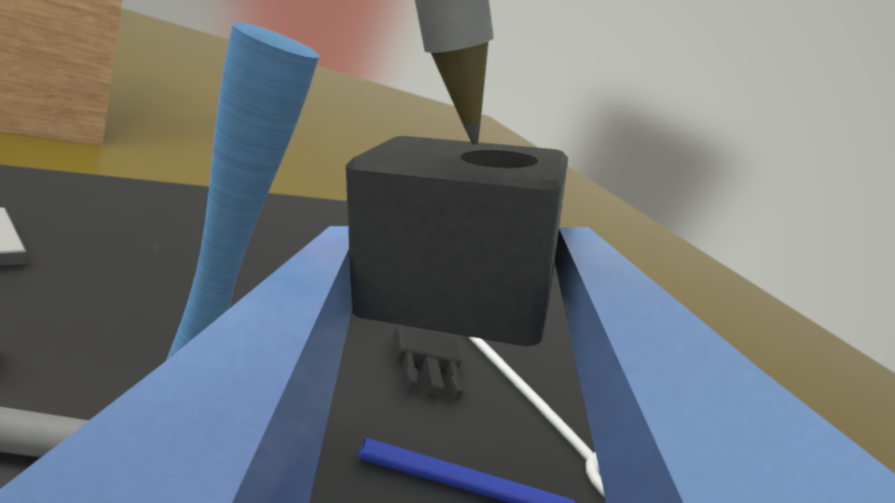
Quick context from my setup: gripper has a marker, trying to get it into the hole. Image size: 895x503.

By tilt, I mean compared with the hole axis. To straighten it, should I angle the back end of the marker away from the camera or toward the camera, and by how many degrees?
Away from the camera, 6.9 degrees
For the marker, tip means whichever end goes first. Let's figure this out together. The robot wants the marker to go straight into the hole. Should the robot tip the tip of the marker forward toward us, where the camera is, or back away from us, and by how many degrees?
Forward toward us, 6.9 degrees.
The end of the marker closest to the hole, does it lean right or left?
It leans right.
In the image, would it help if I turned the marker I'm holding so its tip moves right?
No
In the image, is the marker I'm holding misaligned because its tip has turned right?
Yes
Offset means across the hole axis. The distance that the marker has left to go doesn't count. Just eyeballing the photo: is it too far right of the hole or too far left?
It's too far left.
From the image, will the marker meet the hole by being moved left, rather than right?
No
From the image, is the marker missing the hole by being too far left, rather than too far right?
Yes
